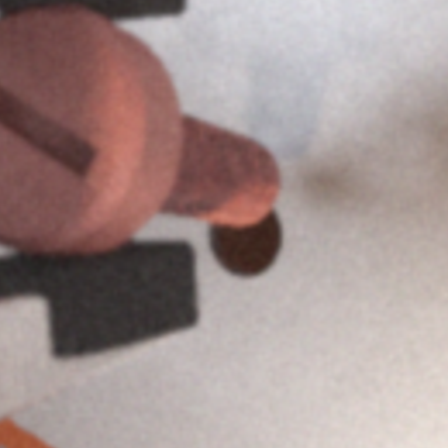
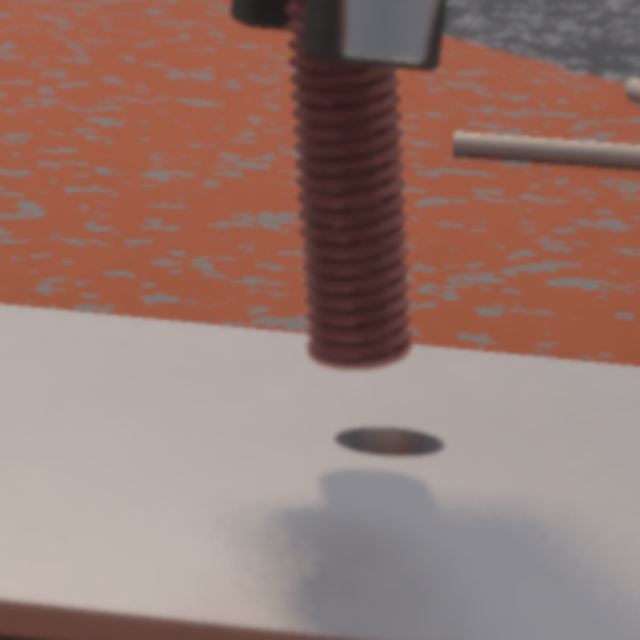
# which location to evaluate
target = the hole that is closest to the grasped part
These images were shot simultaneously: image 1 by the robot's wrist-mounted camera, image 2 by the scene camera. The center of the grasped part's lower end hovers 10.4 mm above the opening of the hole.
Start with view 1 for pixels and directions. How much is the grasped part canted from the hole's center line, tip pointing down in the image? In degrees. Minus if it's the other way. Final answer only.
+5

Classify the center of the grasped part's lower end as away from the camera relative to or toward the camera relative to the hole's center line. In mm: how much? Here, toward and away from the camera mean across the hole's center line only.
6 mm toward

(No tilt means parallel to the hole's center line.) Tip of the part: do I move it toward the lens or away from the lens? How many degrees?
Toward the lens, 8°

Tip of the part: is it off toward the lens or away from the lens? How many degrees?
Away from the lens, 8°

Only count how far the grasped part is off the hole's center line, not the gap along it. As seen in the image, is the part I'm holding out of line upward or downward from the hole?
upward
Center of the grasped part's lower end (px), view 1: [241, 181]
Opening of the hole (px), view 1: [244, 234]
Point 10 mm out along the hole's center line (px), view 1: [204, 238]
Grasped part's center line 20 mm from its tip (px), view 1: [171, 162]
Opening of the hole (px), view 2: [389, 441]
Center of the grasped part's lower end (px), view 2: [359, 352]
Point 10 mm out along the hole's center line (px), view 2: [396, 339]
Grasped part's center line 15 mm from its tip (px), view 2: [351, 197]
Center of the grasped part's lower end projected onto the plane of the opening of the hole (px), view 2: [353, 461]
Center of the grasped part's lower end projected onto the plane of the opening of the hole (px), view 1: [282, 181]
